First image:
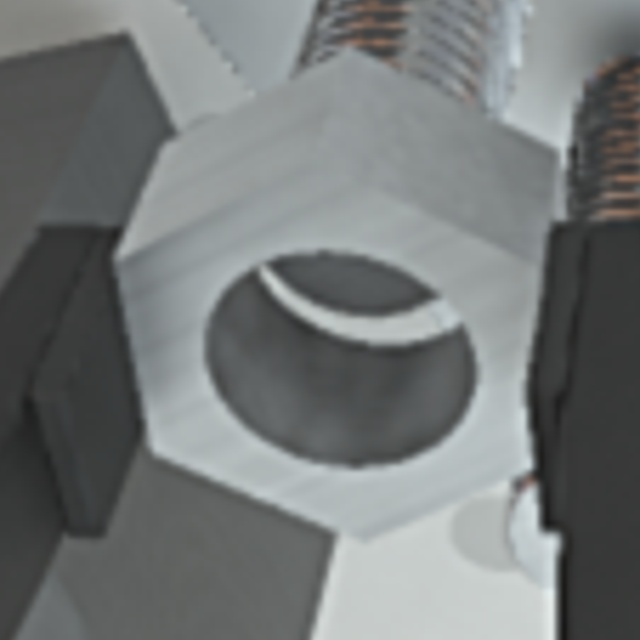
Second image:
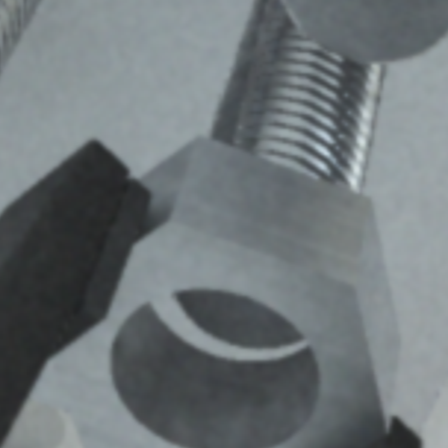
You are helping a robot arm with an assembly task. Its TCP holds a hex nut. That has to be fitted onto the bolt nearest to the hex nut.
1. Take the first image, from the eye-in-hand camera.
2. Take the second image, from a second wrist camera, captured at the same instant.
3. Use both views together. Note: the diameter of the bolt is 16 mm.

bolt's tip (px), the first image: (360, 229)
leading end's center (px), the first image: (375, 240)
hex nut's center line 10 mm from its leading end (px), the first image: (350, 329)
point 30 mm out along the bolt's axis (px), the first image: (276, 523)
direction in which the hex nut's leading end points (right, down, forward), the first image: [0.02, -0.61, 0.79]
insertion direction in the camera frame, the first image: [0.02, -0.61, 0.79]
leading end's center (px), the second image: (241, 282)
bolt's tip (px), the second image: (253, 282)
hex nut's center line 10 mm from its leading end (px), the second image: (222, 349)
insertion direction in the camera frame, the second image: [0.02, -0.61, 0.79]
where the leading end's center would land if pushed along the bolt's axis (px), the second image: (243, 273)
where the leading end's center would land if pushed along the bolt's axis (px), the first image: (378, 229)
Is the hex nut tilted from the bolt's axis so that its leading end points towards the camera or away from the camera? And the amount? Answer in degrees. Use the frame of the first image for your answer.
0°
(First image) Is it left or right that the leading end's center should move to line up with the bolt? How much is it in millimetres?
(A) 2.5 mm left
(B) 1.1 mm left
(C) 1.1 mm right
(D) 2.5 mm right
B
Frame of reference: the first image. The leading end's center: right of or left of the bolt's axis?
right
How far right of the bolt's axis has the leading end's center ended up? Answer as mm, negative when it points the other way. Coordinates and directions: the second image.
-1.0
